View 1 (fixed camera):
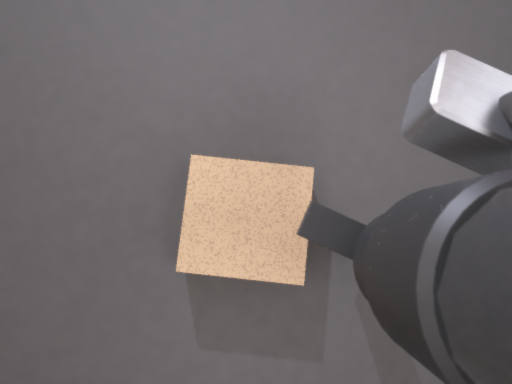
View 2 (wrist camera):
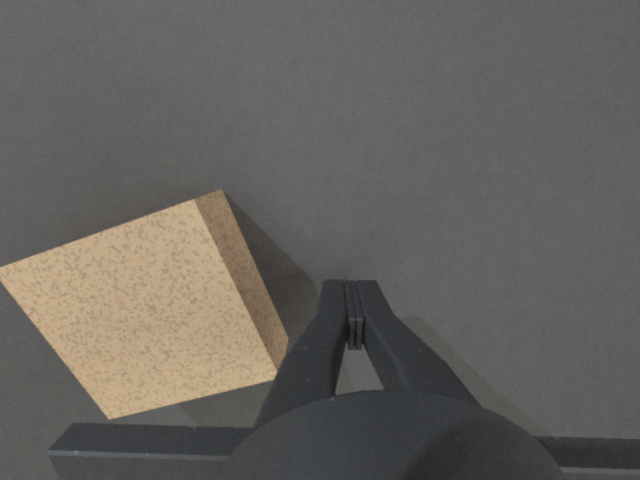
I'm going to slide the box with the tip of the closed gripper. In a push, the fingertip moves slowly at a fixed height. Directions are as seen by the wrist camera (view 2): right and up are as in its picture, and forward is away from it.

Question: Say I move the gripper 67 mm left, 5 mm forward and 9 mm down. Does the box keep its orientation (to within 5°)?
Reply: Yes

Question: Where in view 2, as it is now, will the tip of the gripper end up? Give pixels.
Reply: (208, 308)

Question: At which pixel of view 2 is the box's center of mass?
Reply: (162, 309)

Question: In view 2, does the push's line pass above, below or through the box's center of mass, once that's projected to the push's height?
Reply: Through it

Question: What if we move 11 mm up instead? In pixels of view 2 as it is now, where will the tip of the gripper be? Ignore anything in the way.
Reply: (349, 269)

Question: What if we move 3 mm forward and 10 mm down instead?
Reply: (348, 312)
